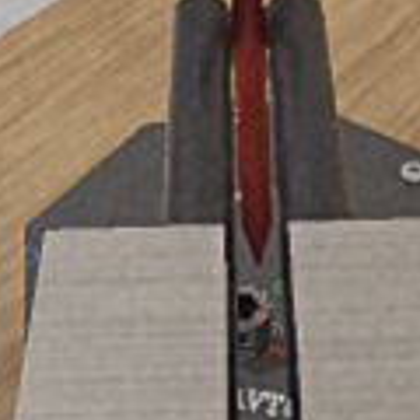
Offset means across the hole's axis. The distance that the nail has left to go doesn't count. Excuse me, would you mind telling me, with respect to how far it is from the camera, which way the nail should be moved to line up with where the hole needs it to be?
Farther from the camera
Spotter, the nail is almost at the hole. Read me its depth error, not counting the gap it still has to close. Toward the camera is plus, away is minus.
+3 mm
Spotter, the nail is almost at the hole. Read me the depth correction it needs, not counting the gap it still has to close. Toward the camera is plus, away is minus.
-3 mm
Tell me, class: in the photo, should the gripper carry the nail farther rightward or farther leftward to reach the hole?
It should carry it farther leftward.
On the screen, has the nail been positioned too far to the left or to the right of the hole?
It has been positioned too far to the right.
